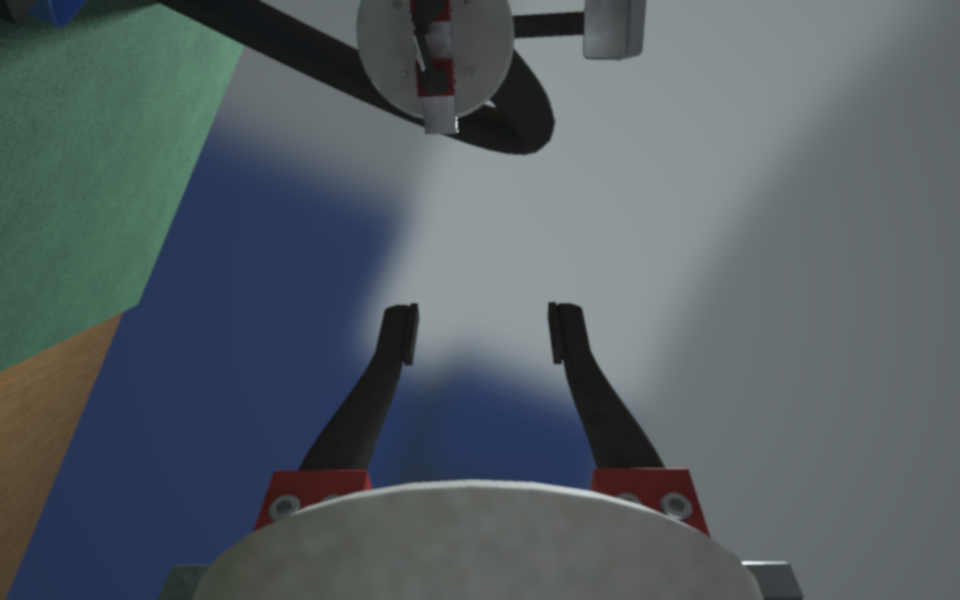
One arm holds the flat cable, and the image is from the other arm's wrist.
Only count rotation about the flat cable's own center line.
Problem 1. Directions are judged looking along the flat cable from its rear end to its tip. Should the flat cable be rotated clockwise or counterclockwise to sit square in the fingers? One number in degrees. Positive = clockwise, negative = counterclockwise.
-14

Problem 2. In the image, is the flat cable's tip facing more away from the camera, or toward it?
Toward
